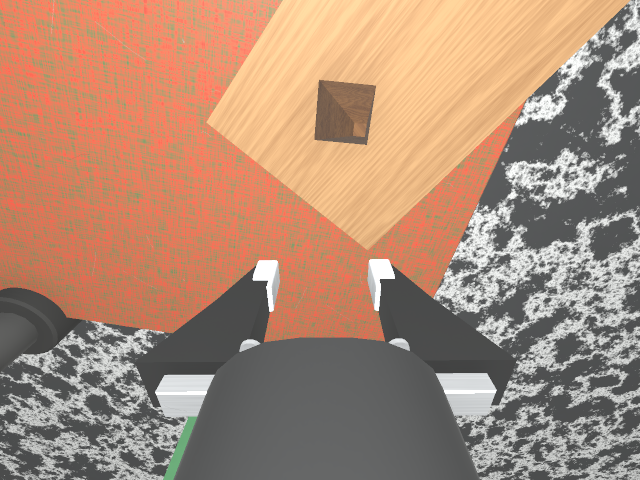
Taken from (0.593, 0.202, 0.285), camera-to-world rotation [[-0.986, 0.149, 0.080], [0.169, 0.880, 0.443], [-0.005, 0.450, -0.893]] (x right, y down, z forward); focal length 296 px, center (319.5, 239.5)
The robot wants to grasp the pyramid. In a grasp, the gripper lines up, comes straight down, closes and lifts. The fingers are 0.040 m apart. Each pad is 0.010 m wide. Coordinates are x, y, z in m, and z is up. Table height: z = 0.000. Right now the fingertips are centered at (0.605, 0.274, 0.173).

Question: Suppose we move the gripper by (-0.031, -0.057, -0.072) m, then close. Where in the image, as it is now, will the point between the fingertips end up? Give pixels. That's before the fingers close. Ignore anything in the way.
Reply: (359, 111)

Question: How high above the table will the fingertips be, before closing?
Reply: 0.101 m

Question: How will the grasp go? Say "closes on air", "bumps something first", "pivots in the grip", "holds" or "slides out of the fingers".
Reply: holds

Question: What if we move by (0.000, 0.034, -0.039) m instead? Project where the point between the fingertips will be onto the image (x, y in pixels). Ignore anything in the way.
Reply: (332, 283)

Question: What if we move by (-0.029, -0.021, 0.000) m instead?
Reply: (385, 218)
